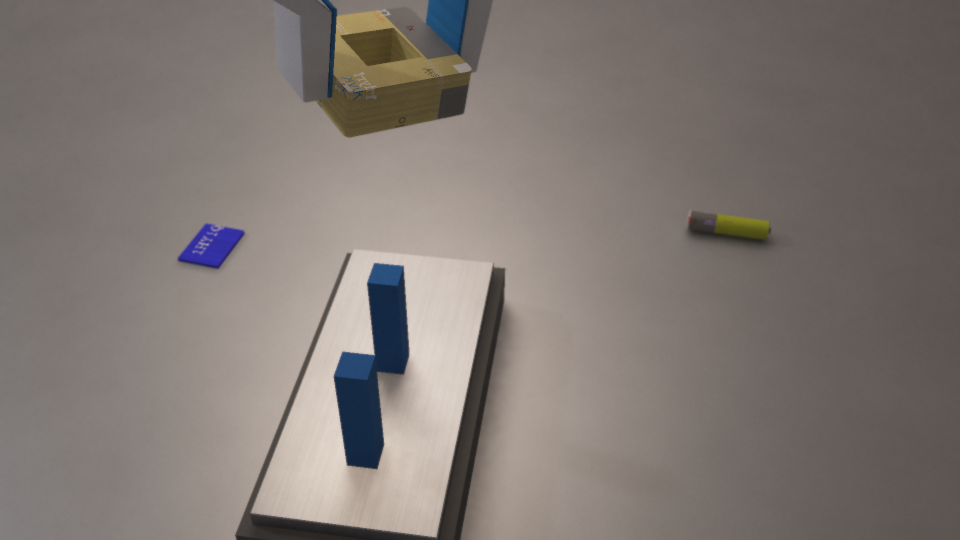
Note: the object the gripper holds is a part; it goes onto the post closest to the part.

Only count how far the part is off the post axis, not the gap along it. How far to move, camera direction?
4.1 mm away from the camera.
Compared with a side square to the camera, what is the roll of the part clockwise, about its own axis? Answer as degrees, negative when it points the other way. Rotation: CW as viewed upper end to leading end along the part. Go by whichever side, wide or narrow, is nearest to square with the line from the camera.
-30
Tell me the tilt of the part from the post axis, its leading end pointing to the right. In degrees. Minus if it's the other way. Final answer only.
-9
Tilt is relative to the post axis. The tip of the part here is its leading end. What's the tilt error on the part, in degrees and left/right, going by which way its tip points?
9° left
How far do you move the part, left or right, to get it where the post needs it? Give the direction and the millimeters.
2.2 mm left
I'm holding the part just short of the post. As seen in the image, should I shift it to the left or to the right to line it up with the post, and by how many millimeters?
To the left, 2.2 mm
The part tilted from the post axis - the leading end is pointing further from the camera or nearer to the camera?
further
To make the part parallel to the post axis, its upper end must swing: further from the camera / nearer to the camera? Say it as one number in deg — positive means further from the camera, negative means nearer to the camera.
2
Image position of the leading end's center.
[376, 90]
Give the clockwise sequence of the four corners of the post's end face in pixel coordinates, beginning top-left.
[374, 262], [403, 265], [397, 285], [366, 282]
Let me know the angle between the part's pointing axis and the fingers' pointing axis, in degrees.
0°
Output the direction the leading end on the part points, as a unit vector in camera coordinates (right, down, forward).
[-0.16, 0.74, 0.66]
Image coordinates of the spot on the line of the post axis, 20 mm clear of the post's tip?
[382, 235]
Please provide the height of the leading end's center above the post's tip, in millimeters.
85.2 mm
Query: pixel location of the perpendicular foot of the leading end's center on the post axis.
[369, 84]
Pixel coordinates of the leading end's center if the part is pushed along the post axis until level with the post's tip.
[391, 280]
